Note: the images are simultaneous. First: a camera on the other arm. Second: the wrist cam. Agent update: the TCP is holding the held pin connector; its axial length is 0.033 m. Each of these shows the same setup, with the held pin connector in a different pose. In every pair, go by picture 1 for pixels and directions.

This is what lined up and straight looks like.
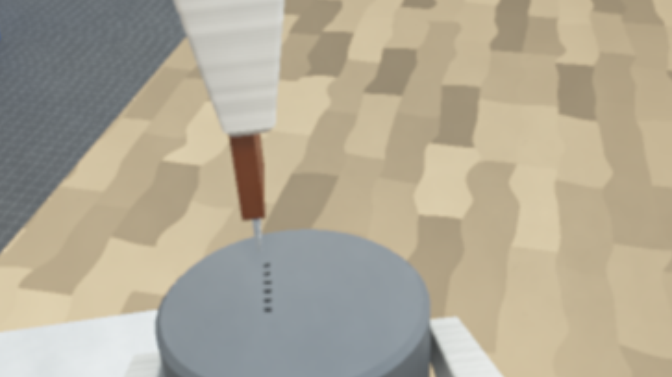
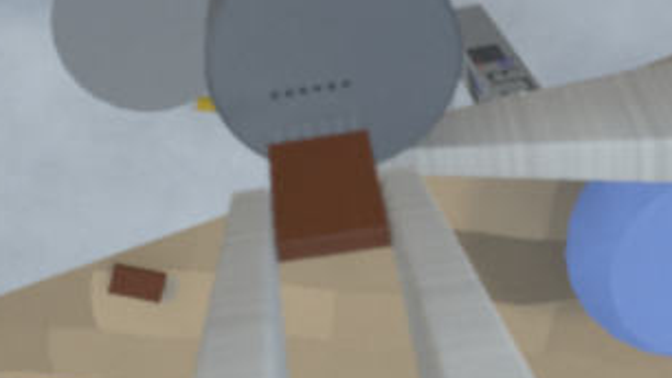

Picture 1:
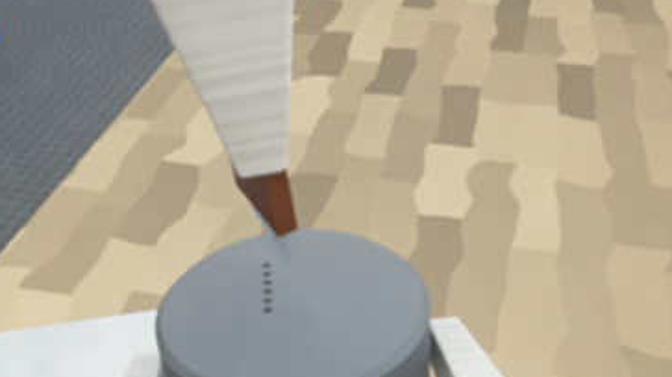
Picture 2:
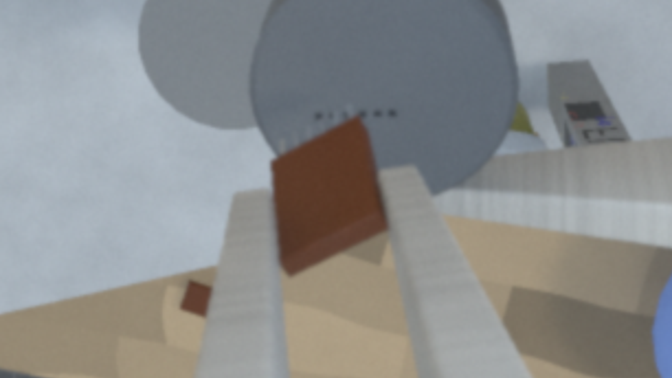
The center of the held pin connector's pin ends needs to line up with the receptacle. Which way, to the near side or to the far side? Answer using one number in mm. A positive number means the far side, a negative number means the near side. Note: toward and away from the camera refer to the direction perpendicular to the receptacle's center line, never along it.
-6
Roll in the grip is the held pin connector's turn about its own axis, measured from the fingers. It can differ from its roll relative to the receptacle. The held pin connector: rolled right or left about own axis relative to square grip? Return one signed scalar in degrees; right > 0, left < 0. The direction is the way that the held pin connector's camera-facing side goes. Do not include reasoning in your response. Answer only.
22

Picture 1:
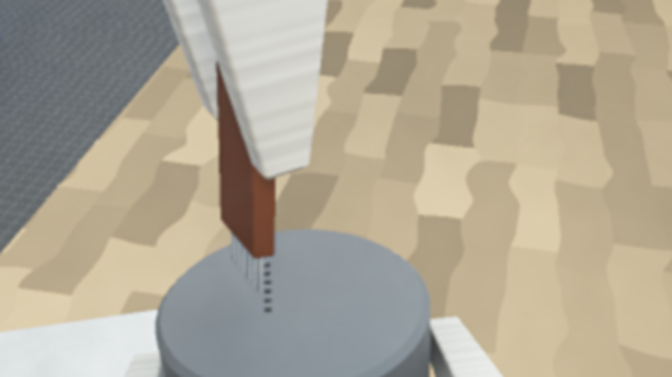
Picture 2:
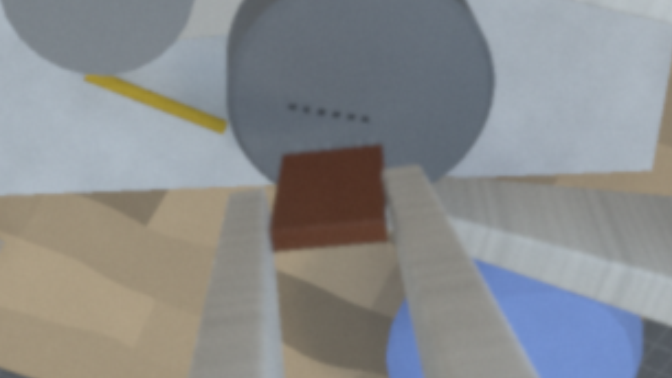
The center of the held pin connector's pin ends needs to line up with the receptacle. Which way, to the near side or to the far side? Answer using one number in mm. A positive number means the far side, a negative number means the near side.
1
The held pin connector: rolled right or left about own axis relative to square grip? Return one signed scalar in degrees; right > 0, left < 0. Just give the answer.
0

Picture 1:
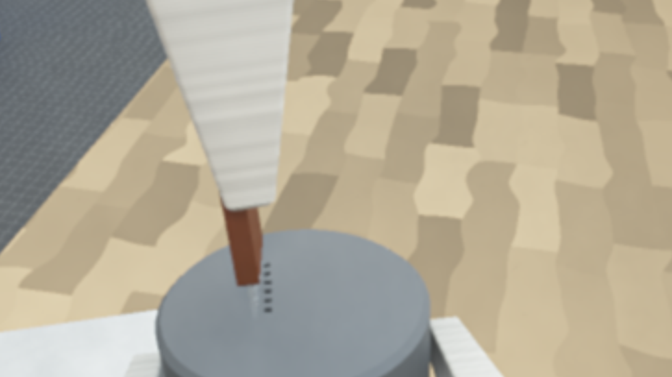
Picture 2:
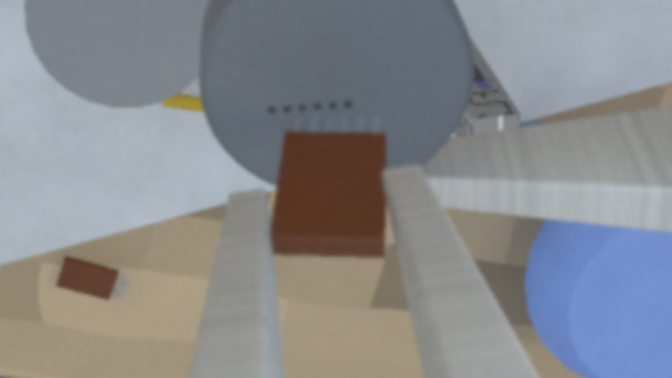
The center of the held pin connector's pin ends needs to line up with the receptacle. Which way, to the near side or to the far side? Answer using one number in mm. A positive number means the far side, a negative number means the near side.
4
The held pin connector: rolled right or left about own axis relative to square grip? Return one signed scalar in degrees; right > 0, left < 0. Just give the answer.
-6

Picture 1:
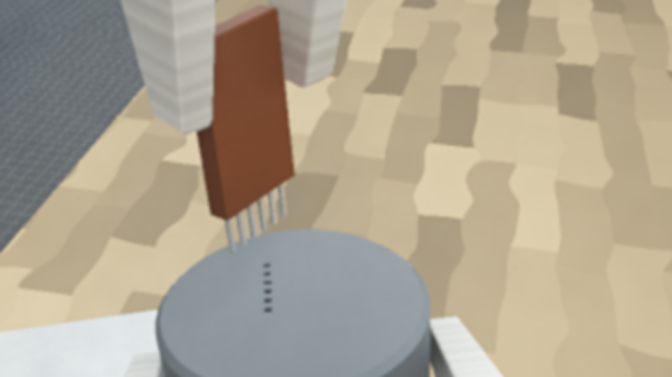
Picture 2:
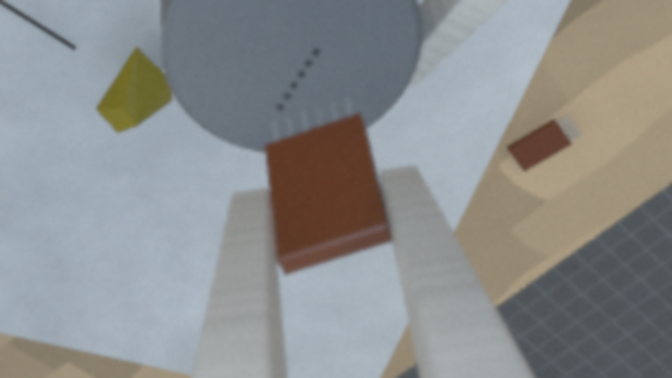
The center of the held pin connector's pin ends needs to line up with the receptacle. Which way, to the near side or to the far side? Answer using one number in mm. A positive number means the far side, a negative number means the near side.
2
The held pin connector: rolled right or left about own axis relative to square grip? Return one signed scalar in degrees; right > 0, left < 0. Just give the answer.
12
